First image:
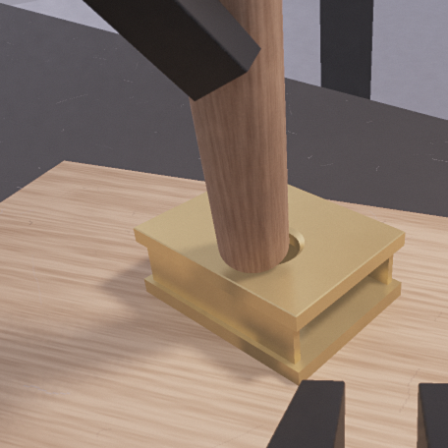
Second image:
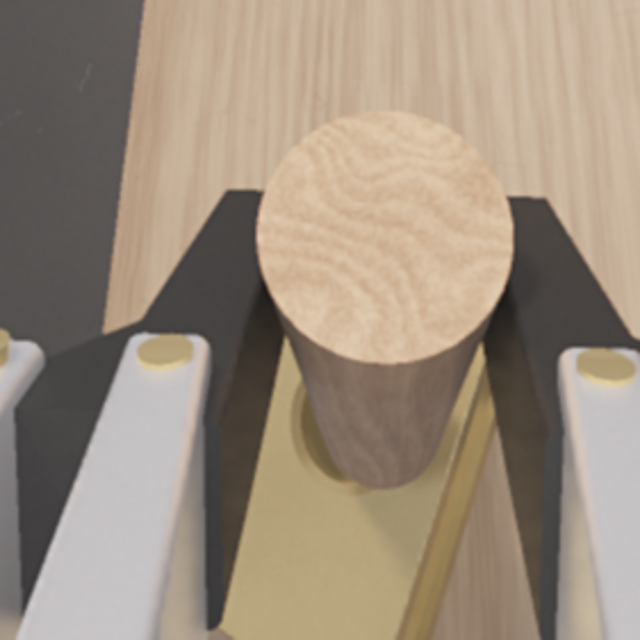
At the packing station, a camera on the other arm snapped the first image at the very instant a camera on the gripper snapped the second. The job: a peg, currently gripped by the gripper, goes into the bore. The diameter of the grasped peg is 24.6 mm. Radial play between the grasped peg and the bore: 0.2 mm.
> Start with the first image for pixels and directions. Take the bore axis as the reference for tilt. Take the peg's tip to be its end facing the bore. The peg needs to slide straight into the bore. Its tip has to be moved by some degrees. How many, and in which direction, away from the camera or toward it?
21 degrees, toward the camera.

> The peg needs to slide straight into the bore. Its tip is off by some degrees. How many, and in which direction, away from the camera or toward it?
21 degrees, away from the camera.

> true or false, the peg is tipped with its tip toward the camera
false

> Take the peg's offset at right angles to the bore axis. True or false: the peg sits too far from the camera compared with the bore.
False

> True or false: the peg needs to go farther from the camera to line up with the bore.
True

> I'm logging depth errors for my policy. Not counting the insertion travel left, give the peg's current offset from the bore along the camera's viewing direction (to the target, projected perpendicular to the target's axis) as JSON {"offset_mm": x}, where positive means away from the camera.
{"offset_mm": -8.5}

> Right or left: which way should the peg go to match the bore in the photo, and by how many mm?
Right, 4.2 mm
